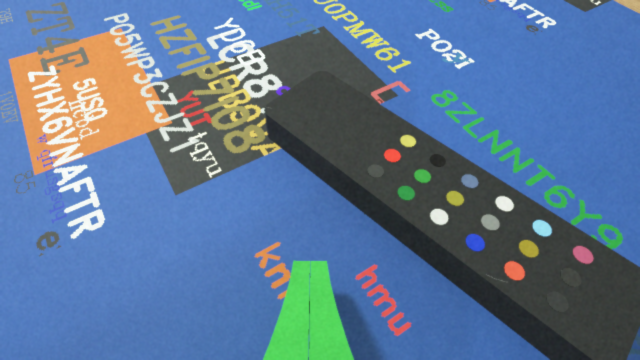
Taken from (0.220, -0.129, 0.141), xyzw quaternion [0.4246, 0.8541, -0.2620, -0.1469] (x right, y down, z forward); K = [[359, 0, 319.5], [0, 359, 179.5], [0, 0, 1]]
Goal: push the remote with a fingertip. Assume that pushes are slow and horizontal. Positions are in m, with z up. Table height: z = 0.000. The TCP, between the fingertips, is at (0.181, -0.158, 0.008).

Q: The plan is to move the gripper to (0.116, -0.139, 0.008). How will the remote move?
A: It slides along with almost no turn.

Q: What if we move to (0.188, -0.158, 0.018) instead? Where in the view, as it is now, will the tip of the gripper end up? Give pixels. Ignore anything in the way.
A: (298, 281)

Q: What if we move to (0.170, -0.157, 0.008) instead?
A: (328, 257)
